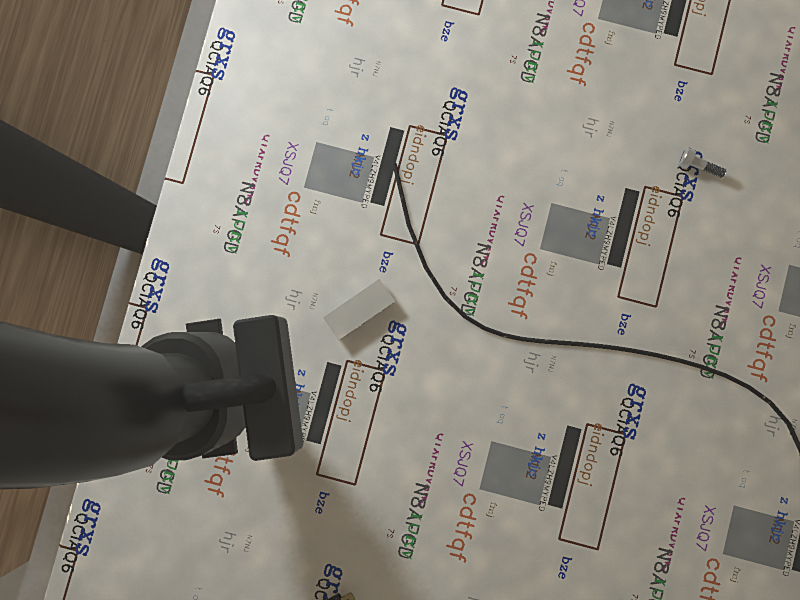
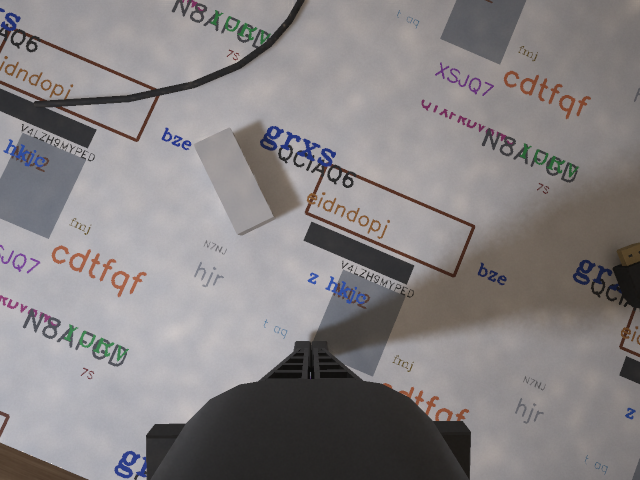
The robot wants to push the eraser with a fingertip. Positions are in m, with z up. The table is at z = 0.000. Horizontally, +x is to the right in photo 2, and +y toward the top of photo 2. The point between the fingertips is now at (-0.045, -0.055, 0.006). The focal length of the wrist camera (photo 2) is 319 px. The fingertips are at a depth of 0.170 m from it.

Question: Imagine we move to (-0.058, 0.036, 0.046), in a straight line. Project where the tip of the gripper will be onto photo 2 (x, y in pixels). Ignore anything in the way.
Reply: (280, 160)

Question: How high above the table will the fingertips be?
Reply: 0.046 m

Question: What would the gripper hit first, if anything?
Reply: Nothing

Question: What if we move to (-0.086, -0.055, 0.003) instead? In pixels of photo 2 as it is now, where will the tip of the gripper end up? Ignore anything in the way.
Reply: (234, 351)
